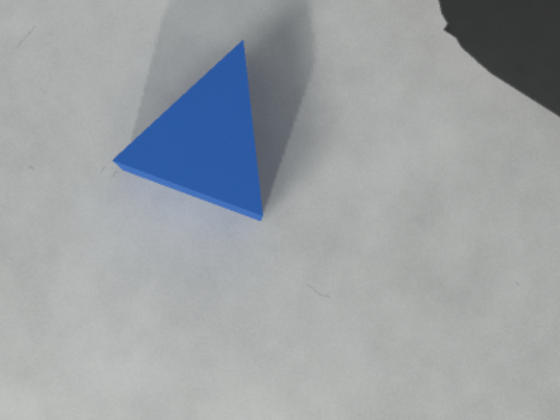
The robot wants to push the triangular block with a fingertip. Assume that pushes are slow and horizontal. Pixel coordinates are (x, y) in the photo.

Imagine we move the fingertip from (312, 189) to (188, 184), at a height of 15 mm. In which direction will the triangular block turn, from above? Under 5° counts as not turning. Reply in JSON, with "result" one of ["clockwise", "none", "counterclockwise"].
{"result": "clockwise"}

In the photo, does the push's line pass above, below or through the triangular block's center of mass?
Below it

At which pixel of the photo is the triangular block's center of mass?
(207, 144)

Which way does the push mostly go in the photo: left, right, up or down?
left
